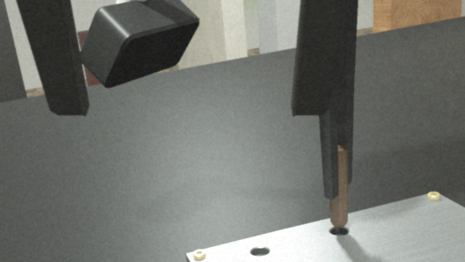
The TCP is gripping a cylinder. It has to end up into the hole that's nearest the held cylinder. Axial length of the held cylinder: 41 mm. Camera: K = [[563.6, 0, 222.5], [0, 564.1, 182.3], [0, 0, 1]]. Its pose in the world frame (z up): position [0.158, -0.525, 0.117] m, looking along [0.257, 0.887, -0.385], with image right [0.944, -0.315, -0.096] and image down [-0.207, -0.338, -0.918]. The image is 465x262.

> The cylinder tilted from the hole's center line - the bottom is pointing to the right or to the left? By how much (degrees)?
0°
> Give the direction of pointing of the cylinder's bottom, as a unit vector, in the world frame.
[0.00, 0.00, -1.00]
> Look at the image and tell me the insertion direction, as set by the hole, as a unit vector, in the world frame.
[0.00, 0.00, -1.00]
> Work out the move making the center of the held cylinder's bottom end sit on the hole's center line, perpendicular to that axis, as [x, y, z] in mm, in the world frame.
[0.1, 0.1, 0.0]
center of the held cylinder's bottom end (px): (339, 226)
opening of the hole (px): (339, 230)
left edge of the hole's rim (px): (329, 230)
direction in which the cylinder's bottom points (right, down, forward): [0.09, 0.92, 0.39]
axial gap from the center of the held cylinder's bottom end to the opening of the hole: 2 mm
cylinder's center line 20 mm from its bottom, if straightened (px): (338, 189)
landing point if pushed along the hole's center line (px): (339, 231)
